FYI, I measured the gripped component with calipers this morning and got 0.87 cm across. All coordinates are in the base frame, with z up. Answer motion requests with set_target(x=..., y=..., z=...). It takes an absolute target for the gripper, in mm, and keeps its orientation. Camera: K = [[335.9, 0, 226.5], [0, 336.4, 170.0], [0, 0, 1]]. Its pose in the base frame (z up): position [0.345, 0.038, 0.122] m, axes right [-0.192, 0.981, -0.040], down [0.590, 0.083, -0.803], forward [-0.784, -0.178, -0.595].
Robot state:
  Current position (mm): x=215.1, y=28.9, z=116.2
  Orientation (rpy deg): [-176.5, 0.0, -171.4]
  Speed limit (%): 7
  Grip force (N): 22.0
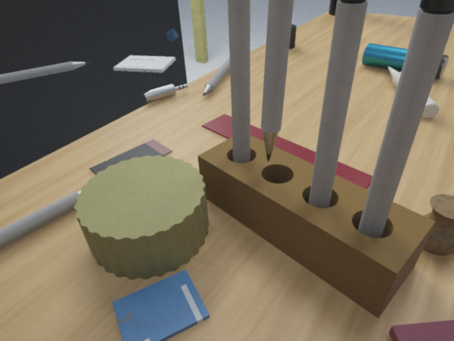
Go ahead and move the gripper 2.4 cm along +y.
set_target(x=215.1, y=52.9, z=116.2)
